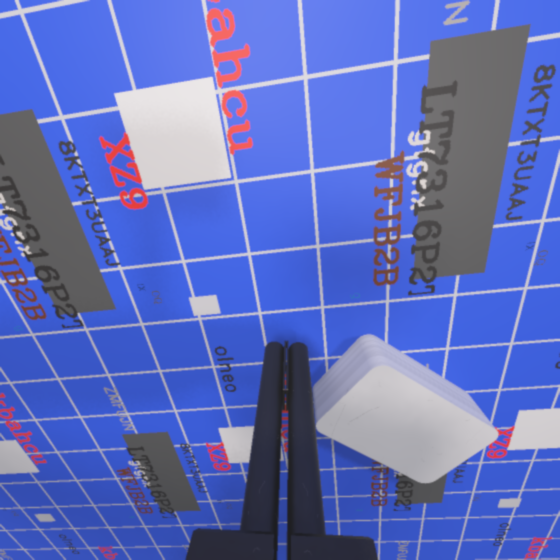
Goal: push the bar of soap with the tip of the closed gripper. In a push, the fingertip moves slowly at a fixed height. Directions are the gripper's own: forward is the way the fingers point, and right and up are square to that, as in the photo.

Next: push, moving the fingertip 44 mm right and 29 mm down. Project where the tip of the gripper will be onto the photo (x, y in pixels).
(358, 390)

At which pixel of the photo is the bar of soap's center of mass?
(397, 411)

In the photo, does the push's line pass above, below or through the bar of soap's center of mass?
Through it

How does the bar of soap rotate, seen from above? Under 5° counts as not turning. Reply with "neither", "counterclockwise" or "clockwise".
neither

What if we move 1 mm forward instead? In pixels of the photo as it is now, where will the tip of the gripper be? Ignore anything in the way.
(286, 349)
